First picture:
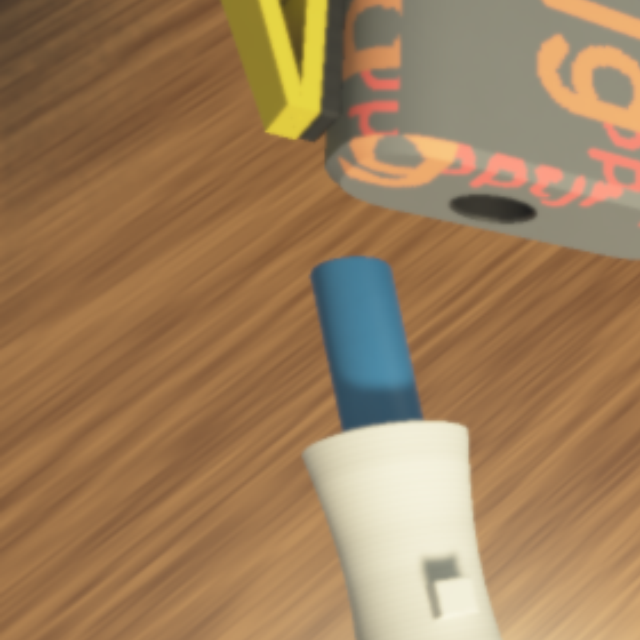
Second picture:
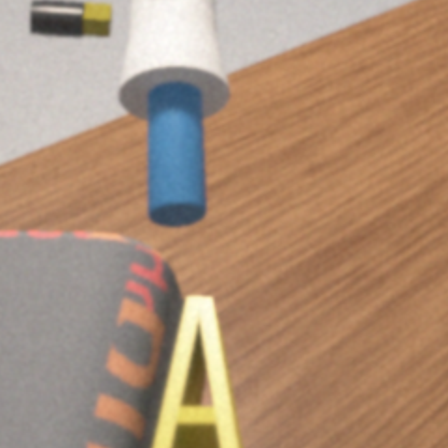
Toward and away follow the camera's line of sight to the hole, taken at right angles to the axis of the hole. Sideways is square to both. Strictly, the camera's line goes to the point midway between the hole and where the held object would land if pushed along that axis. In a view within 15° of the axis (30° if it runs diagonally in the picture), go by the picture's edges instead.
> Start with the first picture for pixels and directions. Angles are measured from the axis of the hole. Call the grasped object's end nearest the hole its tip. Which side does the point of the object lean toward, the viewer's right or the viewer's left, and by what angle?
The viewer's left, 12°

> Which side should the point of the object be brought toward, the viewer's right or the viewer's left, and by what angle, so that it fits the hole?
The viewer's right, 12°

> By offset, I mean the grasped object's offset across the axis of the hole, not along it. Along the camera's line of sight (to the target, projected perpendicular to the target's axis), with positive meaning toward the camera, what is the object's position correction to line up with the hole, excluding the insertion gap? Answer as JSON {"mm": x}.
{"mm": -4.1}

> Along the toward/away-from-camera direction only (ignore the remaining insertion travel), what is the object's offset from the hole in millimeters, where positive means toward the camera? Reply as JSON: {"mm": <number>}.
{"mm": 4.1}

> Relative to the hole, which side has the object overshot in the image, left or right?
Left

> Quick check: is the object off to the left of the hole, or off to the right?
It's off to the left.

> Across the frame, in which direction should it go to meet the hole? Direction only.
right
